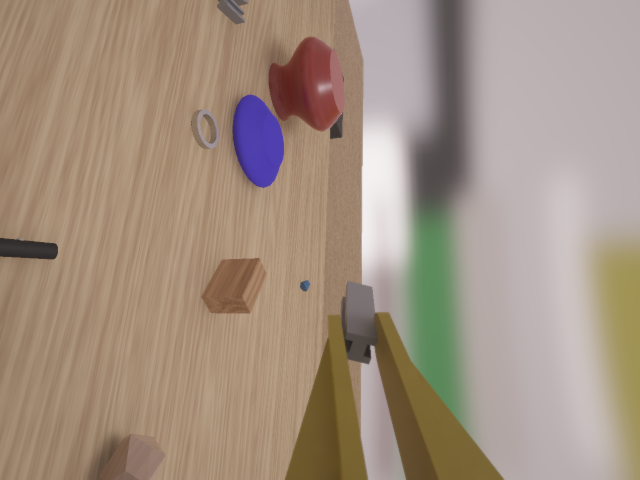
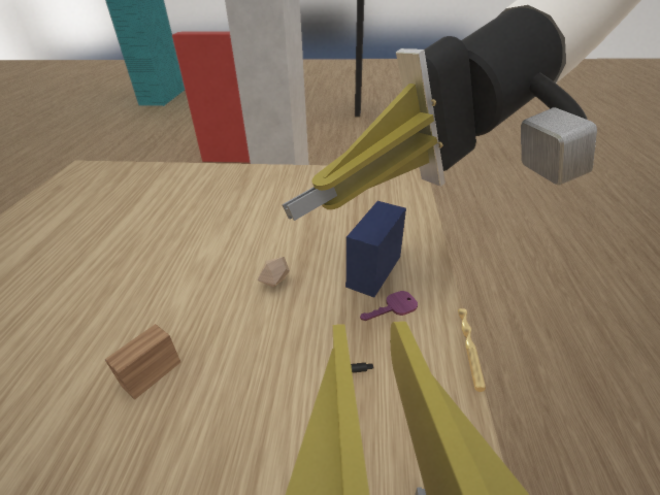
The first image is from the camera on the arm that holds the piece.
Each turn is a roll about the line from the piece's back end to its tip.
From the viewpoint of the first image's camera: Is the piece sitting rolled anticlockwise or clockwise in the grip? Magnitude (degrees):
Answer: 15 degrees clockwise
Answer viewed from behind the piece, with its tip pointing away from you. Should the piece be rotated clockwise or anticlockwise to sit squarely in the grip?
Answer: anticlockwise
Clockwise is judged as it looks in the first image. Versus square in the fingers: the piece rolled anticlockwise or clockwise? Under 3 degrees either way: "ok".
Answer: clockwise
